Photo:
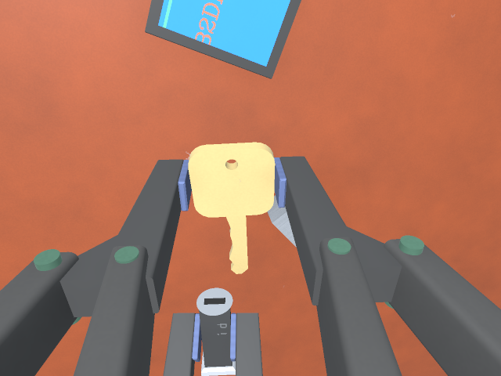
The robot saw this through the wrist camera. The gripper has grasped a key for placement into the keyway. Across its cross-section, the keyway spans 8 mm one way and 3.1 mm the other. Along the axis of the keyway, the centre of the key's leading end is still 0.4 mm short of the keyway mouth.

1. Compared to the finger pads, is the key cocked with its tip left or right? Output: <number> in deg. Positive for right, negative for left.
2
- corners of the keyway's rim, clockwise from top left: (204, 298), (225, 297), (225, 303), (203, 304)
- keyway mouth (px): (214, 301)
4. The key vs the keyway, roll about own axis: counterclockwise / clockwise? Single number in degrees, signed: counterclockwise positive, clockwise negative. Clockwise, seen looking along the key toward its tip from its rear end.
1
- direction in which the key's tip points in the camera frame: [0.02, 0.79, 0.61]
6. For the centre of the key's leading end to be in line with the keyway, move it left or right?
left
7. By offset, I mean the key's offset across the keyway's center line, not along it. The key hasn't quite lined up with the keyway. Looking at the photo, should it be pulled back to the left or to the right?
It should be pulled back to the left.
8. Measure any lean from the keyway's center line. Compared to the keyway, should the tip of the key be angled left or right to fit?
Left.
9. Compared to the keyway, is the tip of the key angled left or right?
Right.
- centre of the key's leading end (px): (238, 271)
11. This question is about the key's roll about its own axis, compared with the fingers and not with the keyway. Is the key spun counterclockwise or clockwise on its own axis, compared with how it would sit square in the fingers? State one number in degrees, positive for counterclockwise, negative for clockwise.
0
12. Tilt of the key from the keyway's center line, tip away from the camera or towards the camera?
away
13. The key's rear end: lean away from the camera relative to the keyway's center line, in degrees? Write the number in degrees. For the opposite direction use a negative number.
-10
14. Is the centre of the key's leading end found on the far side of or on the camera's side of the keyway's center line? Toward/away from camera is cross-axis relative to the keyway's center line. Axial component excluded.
far side
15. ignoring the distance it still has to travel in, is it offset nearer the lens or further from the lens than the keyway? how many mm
further from the lens, 15.2 mm
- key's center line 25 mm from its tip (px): (236, 228)
